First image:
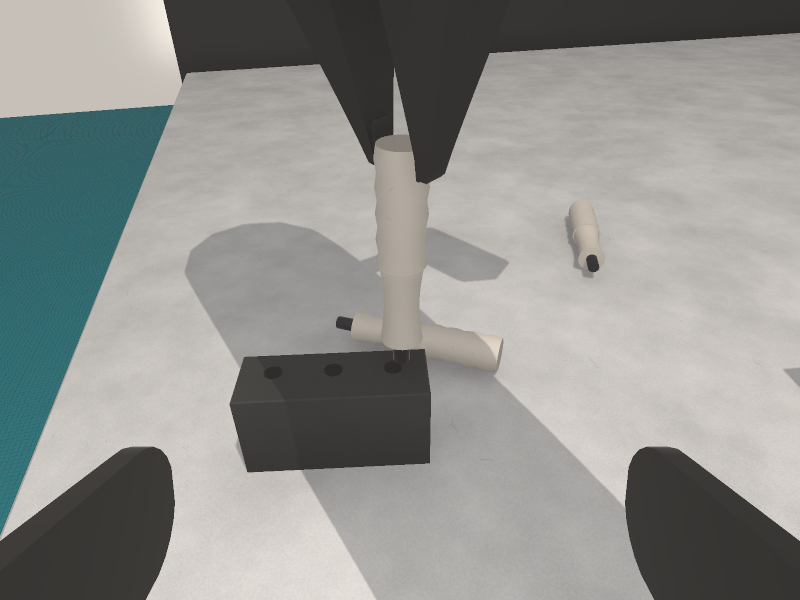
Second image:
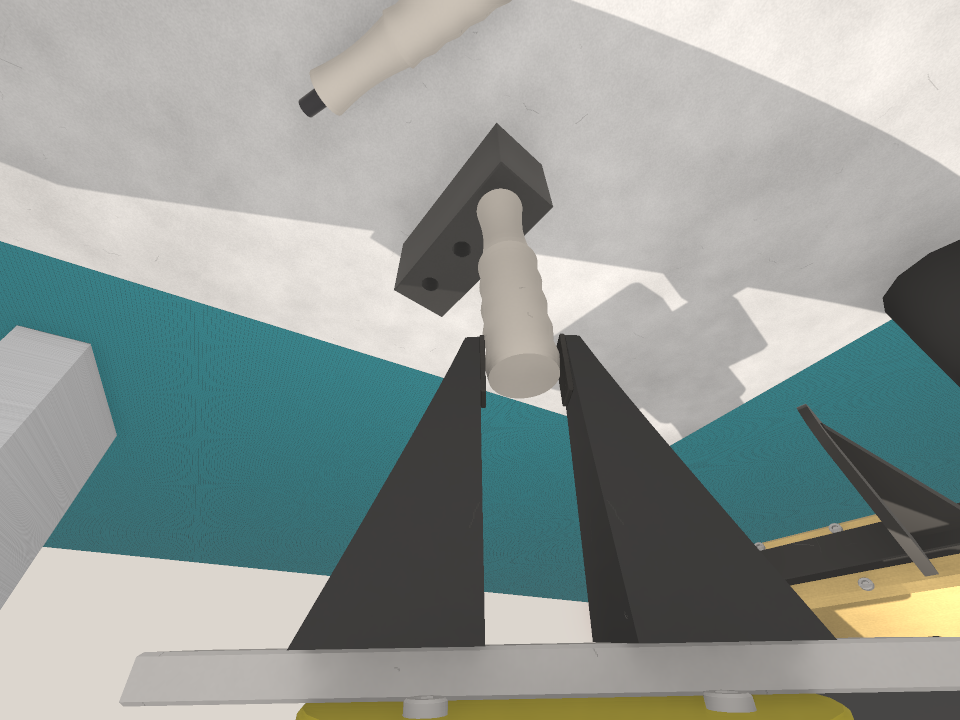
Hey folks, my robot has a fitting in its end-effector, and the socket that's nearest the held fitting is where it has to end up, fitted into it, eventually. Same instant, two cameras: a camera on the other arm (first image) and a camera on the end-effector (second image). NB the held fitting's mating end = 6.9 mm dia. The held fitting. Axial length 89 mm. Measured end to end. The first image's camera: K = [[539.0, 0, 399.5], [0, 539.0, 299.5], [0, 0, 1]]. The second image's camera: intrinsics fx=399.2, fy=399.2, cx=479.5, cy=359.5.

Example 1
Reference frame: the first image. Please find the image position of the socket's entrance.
(393, 367)
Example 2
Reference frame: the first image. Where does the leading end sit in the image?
(401, 358)
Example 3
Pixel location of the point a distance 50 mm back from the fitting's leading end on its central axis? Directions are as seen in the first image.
(401, 250)
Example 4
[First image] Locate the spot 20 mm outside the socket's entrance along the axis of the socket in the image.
(391, 326)
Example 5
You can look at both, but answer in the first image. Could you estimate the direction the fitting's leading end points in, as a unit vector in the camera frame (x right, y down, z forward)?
[0.00, 0.82, 0.57]
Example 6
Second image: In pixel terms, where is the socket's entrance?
(499, 208)
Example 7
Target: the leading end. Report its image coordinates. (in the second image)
(497, 196)
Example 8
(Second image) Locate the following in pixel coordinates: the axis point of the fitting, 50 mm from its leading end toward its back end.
(509, 276)
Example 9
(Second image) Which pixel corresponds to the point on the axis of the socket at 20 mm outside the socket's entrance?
(501, 236)
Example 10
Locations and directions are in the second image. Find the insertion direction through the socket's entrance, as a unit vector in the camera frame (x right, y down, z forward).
[-0.01, -0.75, 0.66]
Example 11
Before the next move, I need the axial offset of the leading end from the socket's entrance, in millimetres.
0.8 mm
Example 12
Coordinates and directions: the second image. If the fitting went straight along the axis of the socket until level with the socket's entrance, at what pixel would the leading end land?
(497, 195)
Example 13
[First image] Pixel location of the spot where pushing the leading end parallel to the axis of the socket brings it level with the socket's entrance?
(401, 360)
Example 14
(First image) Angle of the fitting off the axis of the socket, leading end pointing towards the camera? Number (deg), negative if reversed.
-1.2
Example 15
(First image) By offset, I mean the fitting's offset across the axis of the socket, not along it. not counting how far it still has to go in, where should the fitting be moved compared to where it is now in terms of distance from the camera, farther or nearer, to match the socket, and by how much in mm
nearer, 4.2 mm
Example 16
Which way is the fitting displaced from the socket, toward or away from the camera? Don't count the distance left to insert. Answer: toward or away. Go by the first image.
away
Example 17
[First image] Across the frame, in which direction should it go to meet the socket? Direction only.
left
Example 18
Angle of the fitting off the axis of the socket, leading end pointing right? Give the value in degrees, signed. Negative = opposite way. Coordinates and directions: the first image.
-1.1
